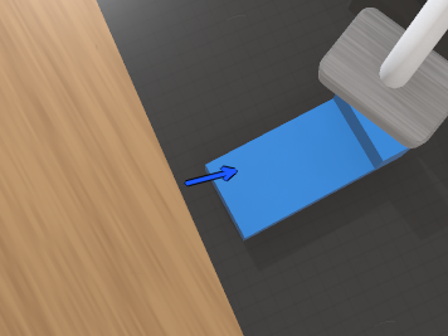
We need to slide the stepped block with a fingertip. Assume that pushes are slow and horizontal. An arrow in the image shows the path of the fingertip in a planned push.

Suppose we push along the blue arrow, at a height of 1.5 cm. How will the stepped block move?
It slides along with almost no turn.
